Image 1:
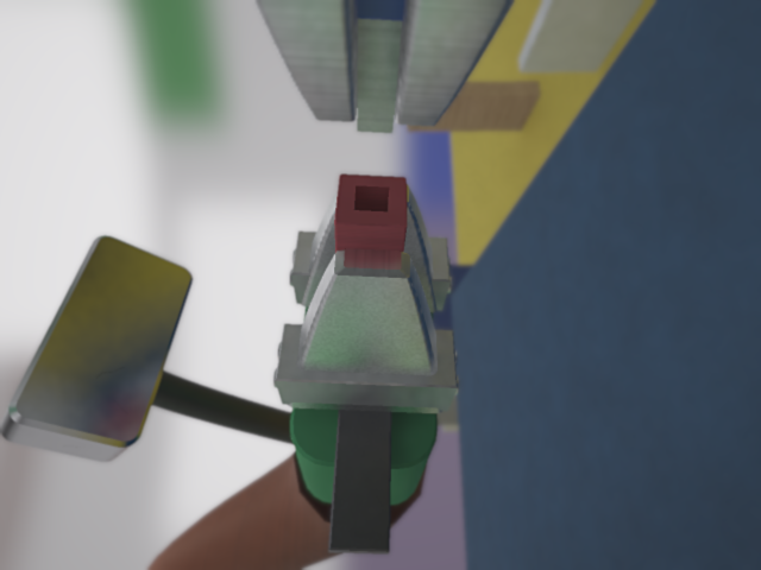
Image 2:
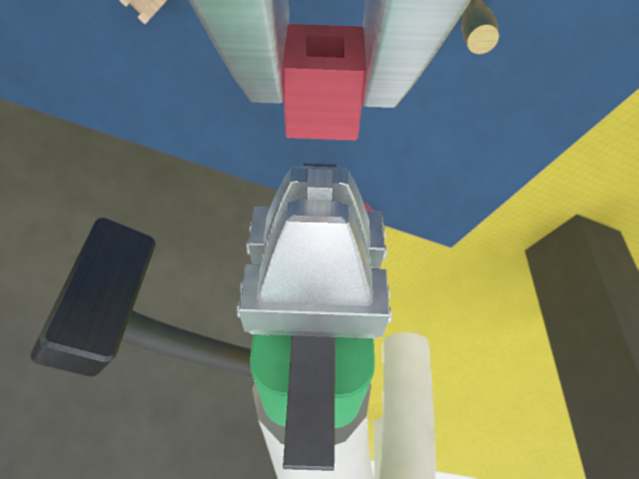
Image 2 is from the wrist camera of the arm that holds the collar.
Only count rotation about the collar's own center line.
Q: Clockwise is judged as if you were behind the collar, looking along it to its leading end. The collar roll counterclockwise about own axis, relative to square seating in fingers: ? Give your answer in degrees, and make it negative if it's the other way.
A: 0
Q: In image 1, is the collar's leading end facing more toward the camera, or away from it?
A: toward
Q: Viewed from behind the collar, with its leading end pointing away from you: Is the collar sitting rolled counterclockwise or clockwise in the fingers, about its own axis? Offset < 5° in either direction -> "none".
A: none
